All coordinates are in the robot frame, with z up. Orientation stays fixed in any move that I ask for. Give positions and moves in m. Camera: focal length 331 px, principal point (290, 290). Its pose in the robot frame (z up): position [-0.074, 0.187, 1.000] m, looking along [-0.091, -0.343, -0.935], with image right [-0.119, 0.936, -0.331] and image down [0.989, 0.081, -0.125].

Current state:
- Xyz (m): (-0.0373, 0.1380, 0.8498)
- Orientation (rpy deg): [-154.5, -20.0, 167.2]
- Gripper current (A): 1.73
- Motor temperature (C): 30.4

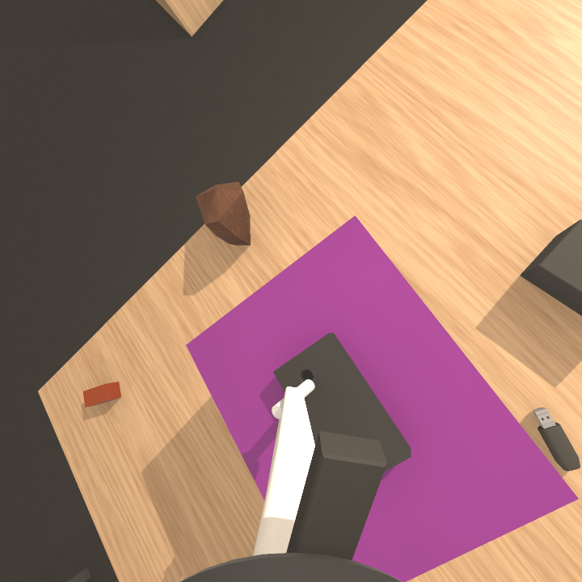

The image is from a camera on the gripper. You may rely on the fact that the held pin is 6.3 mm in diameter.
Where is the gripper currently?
(-0.0373, 0.1380, 0.8498)
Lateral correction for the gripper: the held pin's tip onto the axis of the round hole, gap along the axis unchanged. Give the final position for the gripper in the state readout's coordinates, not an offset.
(-0.0412, 0.1357, 0.8498)
